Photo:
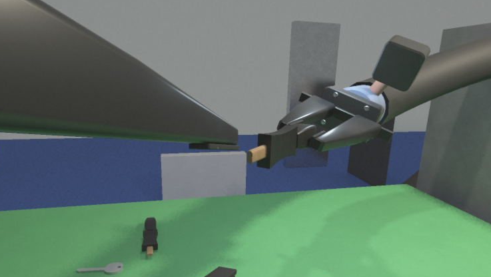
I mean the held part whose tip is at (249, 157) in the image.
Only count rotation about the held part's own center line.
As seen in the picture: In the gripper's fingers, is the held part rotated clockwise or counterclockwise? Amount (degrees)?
19 degrees counterclockwise

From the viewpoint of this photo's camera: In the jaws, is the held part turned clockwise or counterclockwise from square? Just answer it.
counterclockwise
